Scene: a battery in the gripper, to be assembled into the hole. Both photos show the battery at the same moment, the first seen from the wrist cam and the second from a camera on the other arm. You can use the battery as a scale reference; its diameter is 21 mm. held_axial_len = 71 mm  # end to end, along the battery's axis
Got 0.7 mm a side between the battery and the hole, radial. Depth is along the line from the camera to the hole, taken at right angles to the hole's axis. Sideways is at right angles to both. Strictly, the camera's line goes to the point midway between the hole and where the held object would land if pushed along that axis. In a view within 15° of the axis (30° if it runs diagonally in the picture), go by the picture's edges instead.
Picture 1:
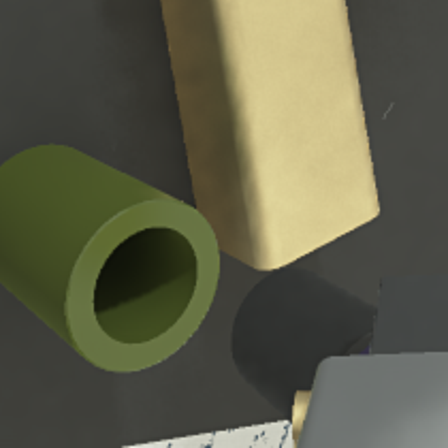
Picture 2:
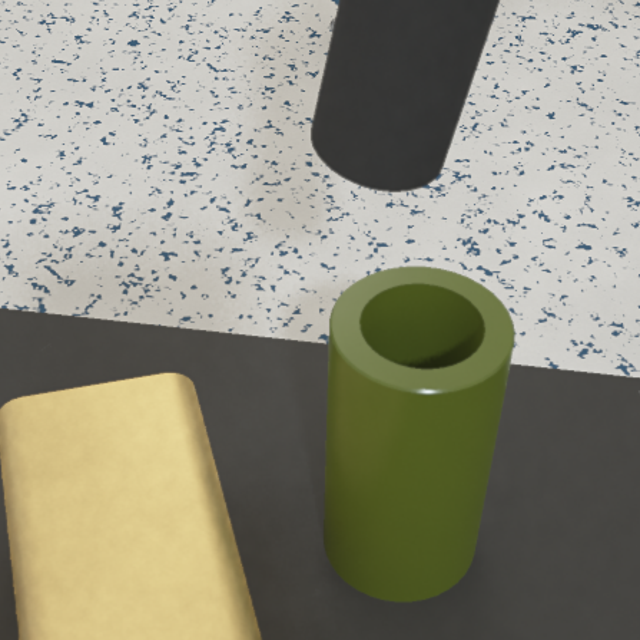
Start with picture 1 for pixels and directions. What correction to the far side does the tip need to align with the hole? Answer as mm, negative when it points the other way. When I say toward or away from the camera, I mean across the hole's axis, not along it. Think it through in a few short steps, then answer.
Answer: Picture 1: tip at (285, 328), hole at (147, 284)
Picture 2: tip at (377, 147), hole at (422, 324)
Let g be the gap along the axis, d the offset away from picture 1's camera, and s the offset downward in picture 1
s ≈ -6.2 mm
In picture 1 it looks 25.5 mm out along the axis: 0.52 g + 0.86 d + 0.02 s = 25.5
In picture 2 it looks 26.1 mm out along the axis: 0.74 g + 0.32 d + 0.59 s = 26.1
Solving: g = 37.0 mm, d = 7.4 mm
Final answer: -7.4
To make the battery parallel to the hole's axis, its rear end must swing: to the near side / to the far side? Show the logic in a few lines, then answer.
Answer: If it were straight, the battery would be seen about 38° from end-on
It's seen about 28° from end-on
Its rear end leans 38 - 28 = 10° to the near side, so its tip points to the far side
Final answer: far side
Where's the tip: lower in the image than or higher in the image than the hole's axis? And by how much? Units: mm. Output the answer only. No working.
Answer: higher, 6.2 mm
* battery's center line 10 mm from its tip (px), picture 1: (307, 344)
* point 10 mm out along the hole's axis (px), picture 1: (169, 299)
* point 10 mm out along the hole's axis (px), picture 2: (427, 281)
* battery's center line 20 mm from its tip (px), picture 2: (409, 33)
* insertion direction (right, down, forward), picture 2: [-0.05, 0.67, 0.74]
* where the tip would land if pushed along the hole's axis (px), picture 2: (366, 325)
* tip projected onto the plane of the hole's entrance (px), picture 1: (192, 272)
